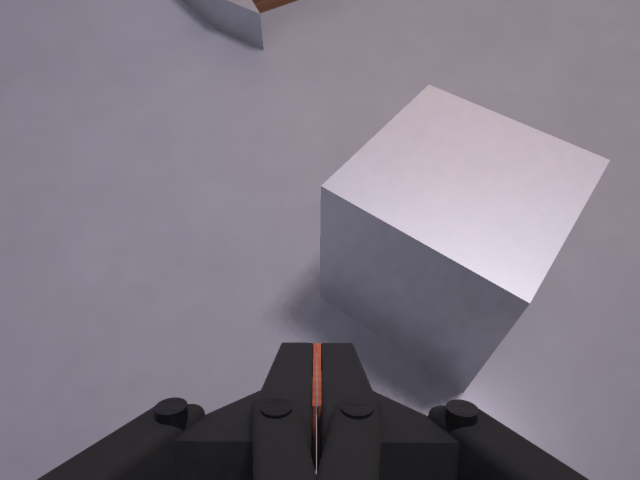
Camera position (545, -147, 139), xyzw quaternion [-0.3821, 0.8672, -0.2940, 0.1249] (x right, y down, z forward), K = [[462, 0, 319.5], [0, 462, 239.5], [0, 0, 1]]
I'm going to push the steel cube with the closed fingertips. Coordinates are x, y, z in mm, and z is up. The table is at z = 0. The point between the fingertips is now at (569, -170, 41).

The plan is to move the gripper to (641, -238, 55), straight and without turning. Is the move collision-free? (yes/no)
no

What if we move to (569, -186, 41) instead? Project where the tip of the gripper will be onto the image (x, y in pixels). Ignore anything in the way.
(369, 344)

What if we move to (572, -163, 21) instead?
(289, 428)

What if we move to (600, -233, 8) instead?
(389, 242)
